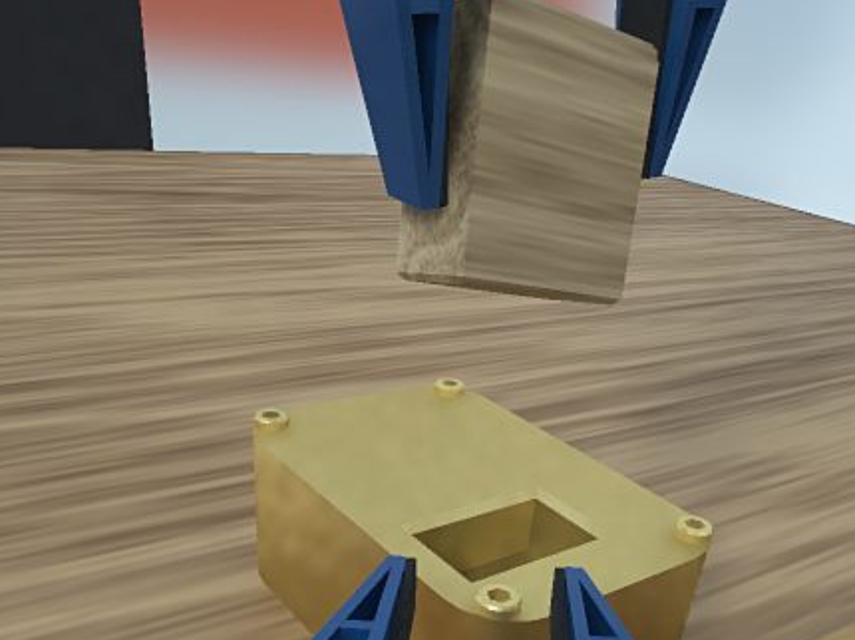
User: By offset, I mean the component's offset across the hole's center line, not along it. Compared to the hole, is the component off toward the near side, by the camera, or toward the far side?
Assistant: Toward the near side, 5.3 mm.

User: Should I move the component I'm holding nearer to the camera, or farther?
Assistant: I should move it farther.

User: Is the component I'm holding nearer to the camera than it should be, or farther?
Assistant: It's nearer than it should be.

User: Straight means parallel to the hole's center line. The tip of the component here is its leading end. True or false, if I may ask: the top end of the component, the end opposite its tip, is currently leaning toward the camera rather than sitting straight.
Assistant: False

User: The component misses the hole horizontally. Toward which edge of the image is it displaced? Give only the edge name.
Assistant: left

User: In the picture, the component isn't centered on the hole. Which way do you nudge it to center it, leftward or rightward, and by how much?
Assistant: Rightward, 4.5 mm

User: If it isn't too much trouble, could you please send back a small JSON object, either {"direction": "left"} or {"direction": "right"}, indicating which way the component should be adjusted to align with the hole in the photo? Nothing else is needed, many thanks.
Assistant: {"direction": "right"}
